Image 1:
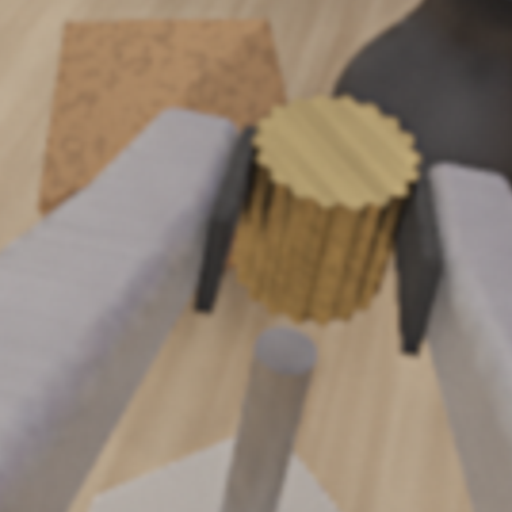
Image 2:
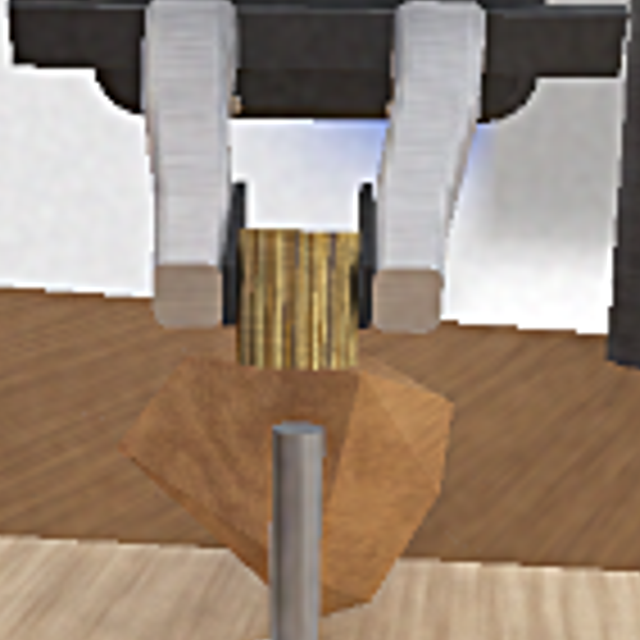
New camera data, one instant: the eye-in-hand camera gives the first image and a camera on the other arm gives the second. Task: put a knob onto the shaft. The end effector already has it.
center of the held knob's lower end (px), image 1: (308, 267)
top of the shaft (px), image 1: (286, 350)
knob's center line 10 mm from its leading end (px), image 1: (323, 206)
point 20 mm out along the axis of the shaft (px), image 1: (316, 223)
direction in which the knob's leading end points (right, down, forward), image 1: [-0.15, 0.71, 0.69]
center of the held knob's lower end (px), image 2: (296, 363)
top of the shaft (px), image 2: (298, 428)
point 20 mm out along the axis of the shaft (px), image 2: (301, 292)
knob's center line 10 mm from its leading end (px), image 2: (297, 292)
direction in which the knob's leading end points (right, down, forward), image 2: [-0.02, 0.97, 0.24]
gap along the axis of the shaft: 10.3 mm
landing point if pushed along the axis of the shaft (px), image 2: (294, 434)
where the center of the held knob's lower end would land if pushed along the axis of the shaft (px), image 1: (293, 329)
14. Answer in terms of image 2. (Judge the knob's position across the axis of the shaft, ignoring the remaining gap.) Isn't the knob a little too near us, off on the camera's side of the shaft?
Yes
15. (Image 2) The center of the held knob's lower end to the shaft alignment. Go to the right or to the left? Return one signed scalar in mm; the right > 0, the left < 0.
0.5
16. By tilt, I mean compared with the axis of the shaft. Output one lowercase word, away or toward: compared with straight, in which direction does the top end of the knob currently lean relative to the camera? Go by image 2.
away
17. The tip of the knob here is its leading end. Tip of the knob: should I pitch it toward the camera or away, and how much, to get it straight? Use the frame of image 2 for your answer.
Away, 5°
